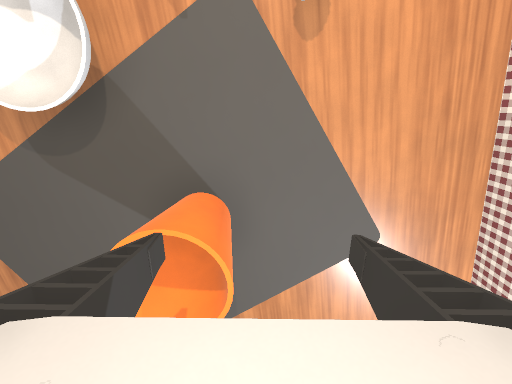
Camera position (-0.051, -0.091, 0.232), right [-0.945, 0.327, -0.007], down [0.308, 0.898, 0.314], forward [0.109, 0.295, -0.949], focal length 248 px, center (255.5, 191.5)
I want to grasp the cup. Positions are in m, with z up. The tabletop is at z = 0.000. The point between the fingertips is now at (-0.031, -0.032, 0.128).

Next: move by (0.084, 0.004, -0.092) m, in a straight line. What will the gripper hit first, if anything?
The cup

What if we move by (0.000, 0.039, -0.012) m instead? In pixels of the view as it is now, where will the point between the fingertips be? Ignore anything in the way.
(279, 293)

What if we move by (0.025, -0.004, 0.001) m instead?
(204, 256)

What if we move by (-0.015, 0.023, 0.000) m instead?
(301, 276)
